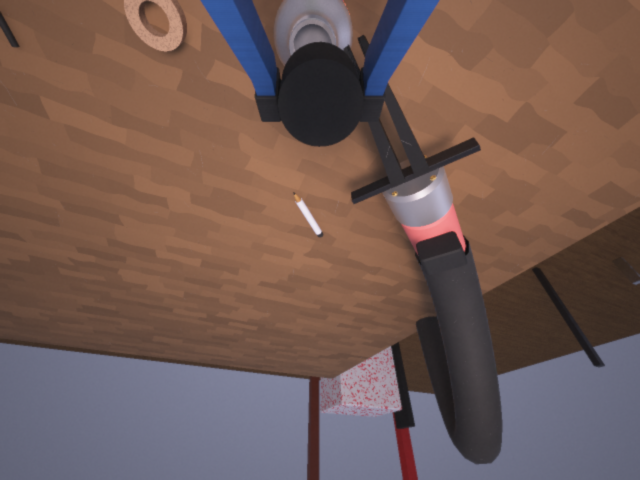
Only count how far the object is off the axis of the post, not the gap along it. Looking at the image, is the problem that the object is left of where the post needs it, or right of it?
It's right of it.
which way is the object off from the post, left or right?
right
